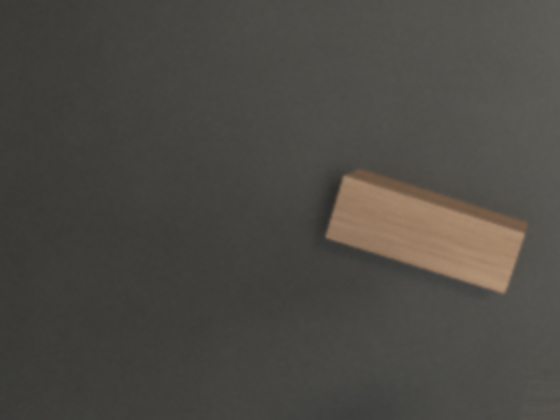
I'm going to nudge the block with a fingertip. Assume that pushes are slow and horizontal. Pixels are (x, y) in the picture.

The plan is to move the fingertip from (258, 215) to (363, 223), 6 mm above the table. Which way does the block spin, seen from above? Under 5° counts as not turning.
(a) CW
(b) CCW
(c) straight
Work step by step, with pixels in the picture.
In the picture, it goes mostly right.
The center of mass is at (431, 229).
The push's line passes through the center of mass.
Pushing right, through the center of mass, slides it with almost no turn.
Answer: c
